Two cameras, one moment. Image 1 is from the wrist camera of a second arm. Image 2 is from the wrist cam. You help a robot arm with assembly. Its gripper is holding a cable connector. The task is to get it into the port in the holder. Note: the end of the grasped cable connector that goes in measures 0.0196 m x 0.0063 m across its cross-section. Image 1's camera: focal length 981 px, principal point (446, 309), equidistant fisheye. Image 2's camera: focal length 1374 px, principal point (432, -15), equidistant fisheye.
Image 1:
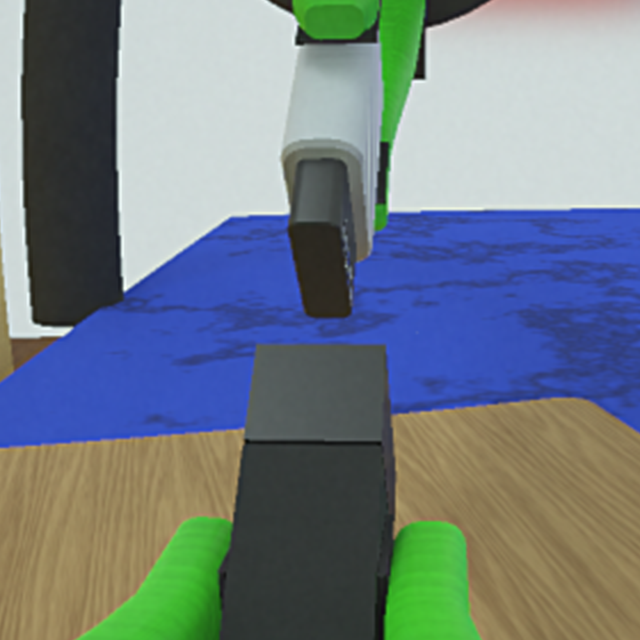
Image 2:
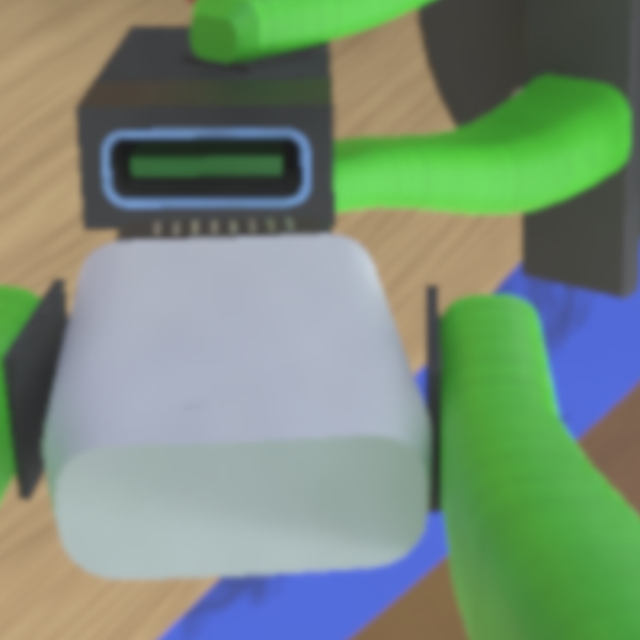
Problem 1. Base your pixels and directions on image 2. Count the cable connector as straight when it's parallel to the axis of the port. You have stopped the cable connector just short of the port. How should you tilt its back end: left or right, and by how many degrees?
Left, 4°
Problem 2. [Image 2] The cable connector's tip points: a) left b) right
a
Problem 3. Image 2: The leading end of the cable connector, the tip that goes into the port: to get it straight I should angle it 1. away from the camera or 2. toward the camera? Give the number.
2
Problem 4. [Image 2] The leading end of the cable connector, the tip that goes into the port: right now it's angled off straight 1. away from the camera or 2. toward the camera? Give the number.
1
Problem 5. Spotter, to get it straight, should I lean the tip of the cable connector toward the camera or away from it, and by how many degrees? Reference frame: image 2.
Toward the camera, 2°
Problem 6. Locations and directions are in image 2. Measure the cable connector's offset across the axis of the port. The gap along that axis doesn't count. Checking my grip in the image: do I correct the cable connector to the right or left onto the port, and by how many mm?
Left, 3.5 mm
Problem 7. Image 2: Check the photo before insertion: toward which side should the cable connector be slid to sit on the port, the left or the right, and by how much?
The left, 3.5 mm
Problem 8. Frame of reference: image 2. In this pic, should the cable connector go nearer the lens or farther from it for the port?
Nearer
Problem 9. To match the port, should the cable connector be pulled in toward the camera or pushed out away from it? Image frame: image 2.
Pulled in
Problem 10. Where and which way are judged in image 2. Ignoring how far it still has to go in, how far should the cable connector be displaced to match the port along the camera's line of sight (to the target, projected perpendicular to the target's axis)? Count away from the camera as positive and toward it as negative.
-1.7 mm
